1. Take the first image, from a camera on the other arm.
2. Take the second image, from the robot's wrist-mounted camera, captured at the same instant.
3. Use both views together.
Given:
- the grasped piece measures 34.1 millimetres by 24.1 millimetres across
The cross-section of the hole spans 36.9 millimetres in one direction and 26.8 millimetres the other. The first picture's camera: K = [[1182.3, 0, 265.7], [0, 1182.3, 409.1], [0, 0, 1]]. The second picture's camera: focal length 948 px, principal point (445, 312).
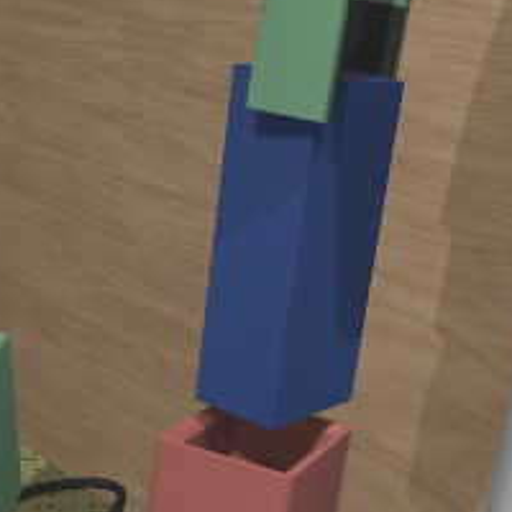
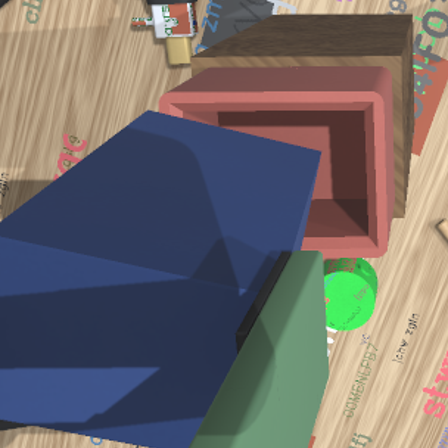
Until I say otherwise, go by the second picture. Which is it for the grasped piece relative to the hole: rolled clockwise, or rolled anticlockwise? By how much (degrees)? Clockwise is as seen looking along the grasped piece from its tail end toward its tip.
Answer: clockwise, 15°
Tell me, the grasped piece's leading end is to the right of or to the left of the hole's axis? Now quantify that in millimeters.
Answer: left, 9.3 mm
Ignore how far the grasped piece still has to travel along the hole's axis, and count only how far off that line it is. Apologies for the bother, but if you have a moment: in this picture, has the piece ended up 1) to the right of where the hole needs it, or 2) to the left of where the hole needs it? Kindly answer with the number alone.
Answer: 2
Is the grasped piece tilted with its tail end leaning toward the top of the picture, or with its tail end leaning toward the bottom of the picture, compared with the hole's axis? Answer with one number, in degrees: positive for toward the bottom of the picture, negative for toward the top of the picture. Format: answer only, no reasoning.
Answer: 0
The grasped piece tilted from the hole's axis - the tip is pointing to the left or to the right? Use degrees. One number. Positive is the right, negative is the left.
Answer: -3
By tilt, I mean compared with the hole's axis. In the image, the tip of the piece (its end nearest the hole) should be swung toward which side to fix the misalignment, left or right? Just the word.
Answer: right
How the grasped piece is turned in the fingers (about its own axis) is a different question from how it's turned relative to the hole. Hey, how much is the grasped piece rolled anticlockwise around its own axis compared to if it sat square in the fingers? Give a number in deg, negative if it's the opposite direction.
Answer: -15
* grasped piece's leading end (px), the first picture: (274, 400)
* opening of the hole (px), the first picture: (259, 432)
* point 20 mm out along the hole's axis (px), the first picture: (271, 355)
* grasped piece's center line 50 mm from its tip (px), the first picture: (302, 205)
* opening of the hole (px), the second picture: (276, 177)
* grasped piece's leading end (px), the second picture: (225, 188)
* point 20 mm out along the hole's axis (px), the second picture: (259, 203)
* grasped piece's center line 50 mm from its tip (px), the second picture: (173, 272)
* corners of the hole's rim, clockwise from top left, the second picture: (179, 113), (363, 112), (368, 239), (193, 240)
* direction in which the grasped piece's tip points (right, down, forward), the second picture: [-0.06, -0.38, 0.93]
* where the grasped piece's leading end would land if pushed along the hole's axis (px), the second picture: (231, 181)
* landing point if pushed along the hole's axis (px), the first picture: (271, 421)
